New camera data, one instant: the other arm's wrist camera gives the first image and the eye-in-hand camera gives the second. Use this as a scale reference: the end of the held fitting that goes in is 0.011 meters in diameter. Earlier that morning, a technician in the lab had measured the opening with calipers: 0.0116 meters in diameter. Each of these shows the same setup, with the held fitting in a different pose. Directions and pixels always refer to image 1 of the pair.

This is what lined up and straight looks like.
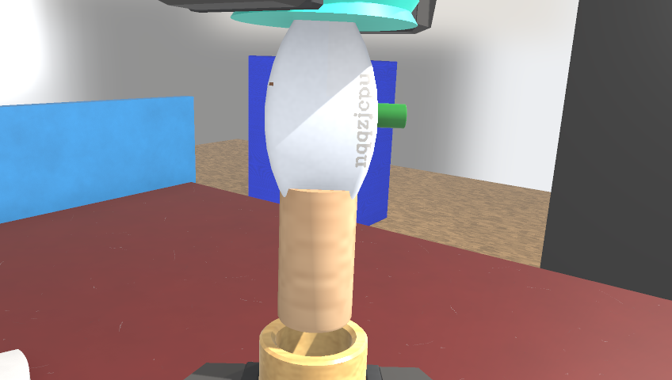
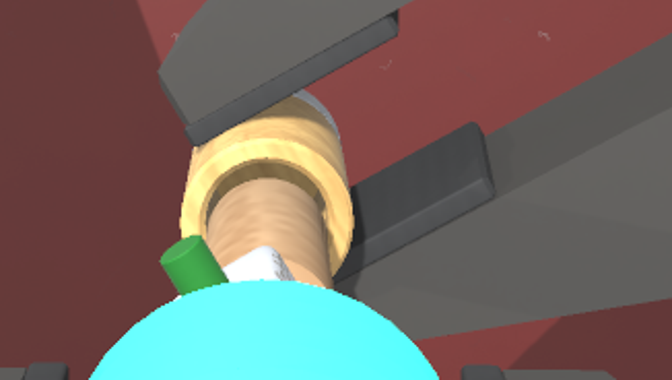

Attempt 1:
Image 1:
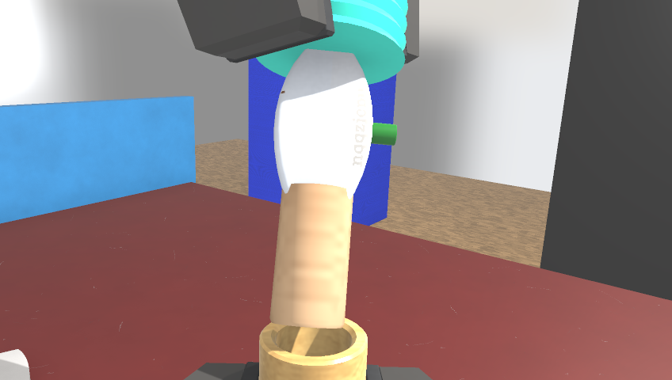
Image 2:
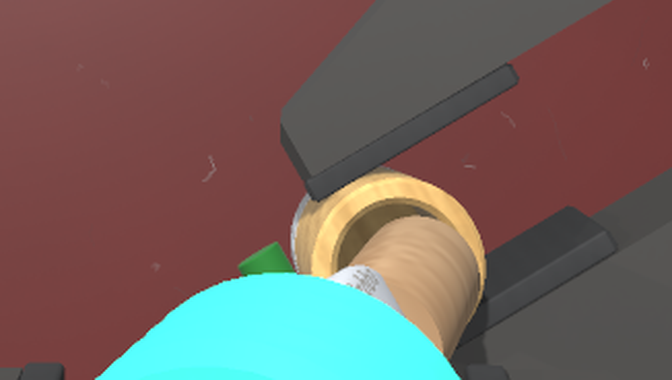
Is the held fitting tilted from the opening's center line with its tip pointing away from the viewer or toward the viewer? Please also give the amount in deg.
toward, 22.6°
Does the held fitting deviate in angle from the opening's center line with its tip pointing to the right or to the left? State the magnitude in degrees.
left, 2.8°
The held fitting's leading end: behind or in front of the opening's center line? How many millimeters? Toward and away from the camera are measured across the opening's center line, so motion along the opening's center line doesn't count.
in front, 1 mm
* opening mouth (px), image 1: (313, 334)
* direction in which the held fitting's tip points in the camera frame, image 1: [-0.07, 0.98, -0.18]

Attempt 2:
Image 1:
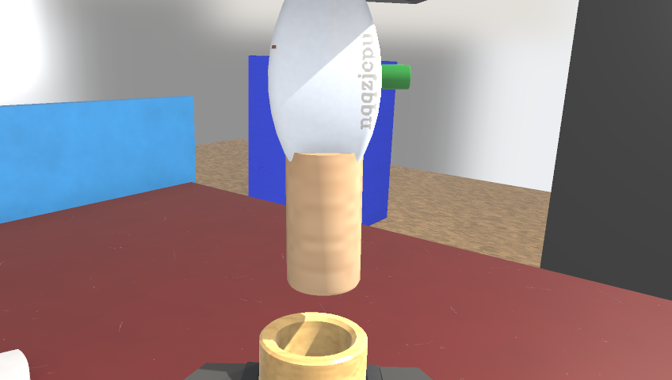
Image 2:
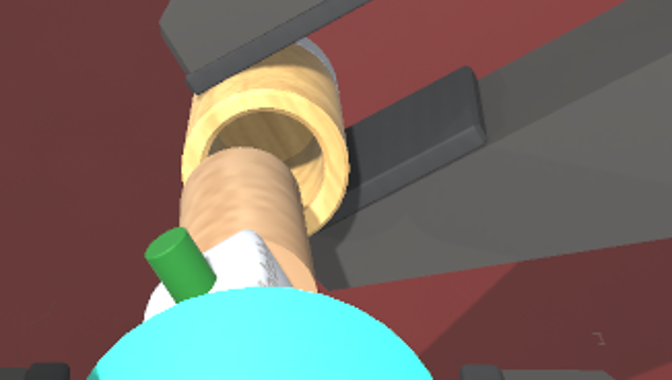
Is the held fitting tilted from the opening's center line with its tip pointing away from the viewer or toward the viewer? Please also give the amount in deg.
away, 2.2°
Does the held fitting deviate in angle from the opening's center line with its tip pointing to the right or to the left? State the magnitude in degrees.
right, 1.6°
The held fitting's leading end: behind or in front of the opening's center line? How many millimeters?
behind, 2 mm
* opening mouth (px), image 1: (313, 334)
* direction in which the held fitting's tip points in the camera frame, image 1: [-0.01, 0.97, 0.25]

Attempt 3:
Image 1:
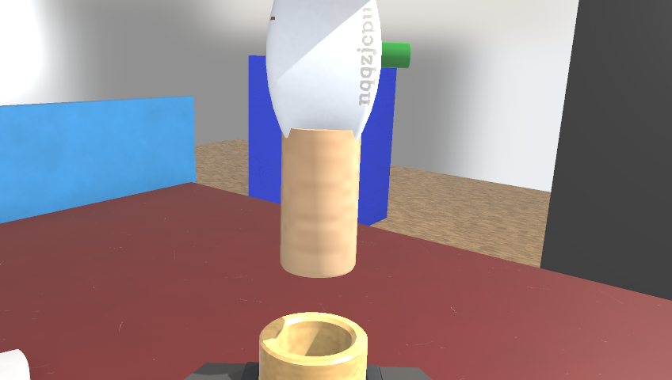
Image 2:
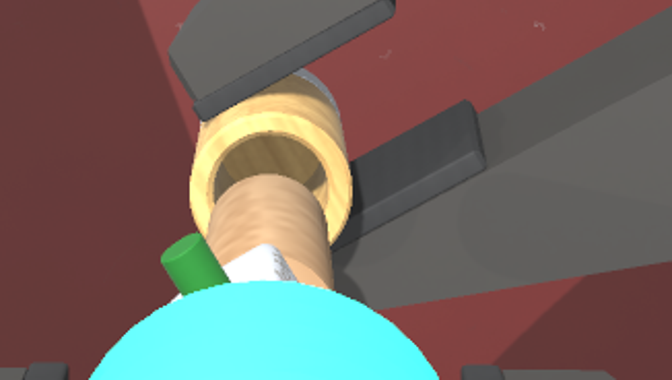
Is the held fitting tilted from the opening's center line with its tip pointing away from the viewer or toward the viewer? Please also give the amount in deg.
toward, 0.3°
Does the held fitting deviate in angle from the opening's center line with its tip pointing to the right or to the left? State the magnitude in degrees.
right, 0.3°
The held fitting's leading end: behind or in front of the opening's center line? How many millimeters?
0 mm
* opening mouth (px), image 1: (313, 334)
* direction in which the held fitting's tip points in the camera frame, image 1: [-0.03, 0.98, 0.21]
